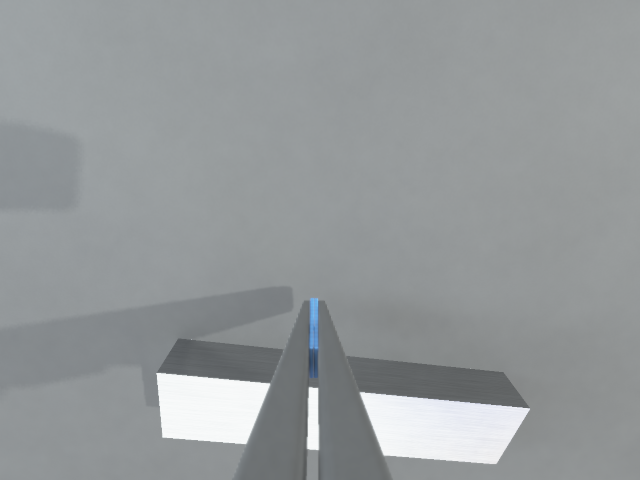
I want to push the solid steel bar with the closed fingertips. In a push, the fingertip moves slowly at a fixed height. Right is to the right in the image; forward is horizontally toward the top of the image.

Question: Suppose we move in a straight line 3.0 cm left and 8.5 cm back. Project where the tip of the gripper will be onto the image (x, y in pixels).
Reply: [259, 441]

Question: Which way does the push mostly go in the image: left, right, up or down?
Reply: down

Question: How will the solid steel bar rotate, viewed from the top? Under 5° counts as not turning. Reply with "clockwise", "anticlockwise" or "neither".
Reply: anticlockwise
